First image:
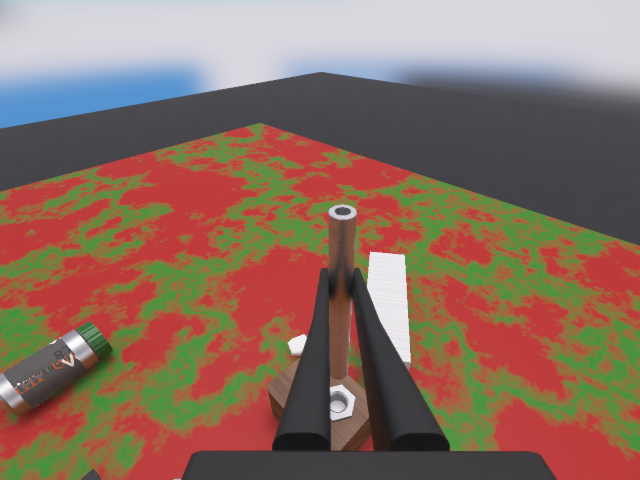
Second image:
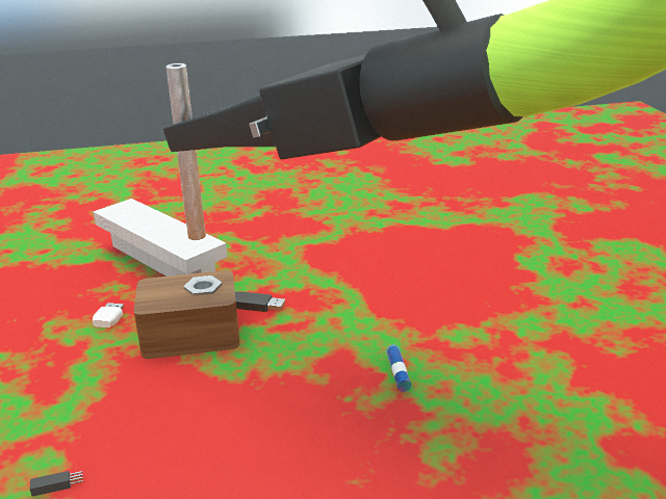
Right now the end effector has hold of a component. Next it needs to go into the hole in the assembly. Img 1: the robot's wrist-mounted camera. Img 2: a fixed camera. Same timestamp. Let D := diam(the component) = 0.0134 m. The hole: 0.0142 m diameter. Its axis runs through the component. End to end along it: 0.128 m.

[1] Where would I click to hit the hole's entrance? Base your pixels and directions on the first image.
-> (337, 401)

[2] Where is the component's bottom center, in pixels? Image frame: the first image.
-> (338, 370)

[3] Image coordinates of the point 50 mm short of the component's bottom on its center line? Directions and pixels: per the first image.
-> (339, 322)

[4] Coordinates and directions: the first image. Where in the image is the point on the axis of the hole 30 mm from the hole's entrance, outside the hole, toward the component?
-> (338, 379)

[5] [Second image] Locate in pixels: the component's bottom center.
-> (196, 236)

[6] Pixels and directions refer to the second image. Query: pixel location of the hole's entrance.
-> (202, 283)

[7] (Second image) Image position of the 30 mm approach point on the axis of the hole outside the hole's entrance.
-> (198, 249)

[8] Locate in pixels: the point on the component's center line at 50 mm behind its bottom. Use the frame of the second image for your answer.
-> (189, 173)

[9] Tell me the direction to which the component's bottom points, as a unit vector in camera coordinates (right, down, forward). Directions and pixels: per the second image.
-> [0.03, 0.89, 0.45]

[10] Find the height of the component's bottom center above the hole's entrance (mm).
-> 41 mm

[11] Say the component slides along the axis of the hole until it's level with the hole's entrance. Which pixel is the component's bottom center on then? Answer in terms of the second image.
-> (202, 283)

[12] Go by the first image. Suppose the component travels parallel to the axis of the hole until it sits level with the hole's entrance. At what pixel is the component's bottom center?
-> (337, 401)

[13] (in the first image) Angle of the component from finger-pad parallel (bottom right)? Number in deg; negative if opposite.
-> 0

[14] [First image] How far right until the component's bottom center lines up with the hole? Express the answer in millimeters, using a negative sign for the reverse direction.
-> 0
